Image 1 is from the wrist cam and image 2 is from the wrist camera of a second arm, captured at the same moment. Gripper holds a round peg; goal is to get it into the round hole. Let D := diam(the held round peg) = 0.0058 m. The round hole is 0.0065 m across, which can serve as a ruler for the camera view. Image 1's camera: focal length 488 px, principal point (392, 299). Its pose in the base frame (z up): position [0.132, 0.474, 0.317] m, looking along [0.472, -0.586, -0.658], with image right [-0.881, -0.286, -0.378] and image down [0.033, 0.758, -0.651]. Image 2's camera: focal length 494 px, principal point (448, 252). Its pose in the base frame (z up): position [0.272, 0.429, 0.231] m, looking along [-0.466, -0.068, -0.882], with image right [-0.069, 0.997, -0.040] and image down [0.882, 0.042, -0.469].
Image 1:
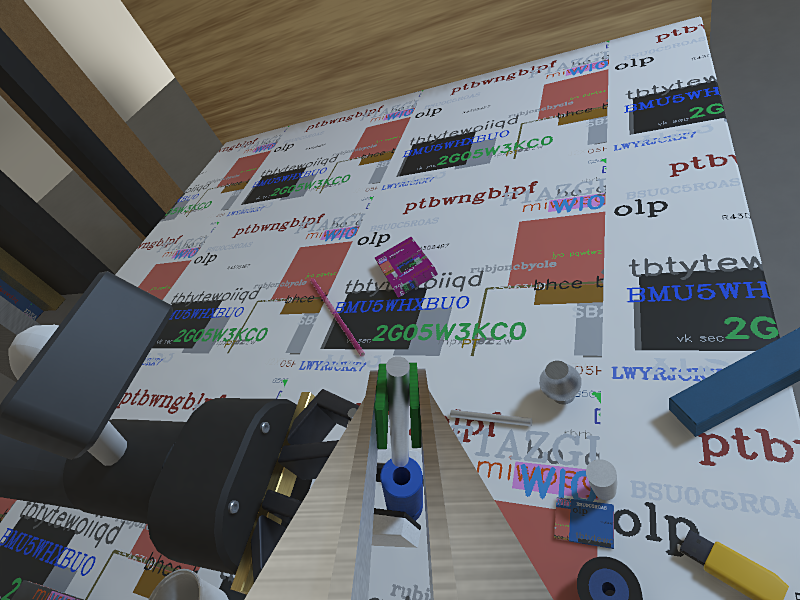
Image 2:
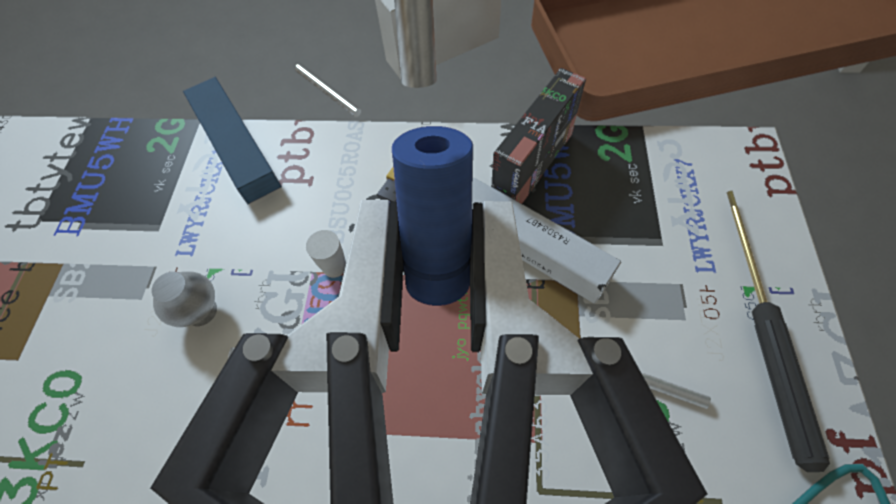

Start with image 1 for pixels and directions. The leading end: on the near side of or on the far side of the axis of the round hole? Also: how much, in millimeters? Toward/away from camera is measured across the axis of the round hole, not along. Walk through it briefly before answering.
Image 1: leading end at (400, 458), round hole at (401, 475)
Image 2: leading end at (419, 80), round hole at (432, 144)
Let g be the gap along the axis, d the offset away from image 1's camera, and s the offset to the right in image 1
s ≈ 0.2 mm
In image 1 it looks 5.6 mm out along the axis: 0.32 g + 0.95 d = 5.6
In image 2 it looks 10.3 mm out along the axis: 0.87 g - 0.13 d + 0.48 s = 10.3
Solving: g = 12.0 mm, d = 1.9 mm
=> Far side, 1.9 mm
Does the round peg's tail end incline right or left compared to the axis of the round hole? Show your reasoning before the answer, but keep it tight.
Leading end at (400, 458)
50 mm back along its center line: (398, 385)
If it were straight, that would be at (392, 387)
The difference has a component of 5.8 px right
At about 3.87 px/mm, that's 5.8 / 3.87 = 1.5 mm
Its tail end leans asin(1.5 / 50) = 2° that way, so its leading end points left
=> Right
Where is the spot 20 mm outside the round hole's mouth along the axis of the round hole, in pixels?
(399, 454)
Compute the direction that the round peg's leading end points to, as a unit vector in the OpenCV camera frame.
[0.02, 0.63, 0.77]
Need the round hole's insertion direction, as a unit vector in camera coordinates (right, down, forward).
[0.05, 0.62, 0.78]
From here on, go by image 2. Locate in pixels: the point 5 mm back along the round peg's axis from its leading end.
(417, 49)
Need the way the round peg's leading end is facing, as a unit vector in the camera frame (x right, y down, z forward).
[0.03, 0.76, 0.65]
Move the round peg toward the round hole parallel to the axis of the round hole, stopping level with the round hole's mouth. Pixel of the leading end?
(422, 145)
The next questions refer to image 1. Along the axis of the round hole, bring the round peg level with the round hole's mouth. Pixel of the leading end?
(401, 470)
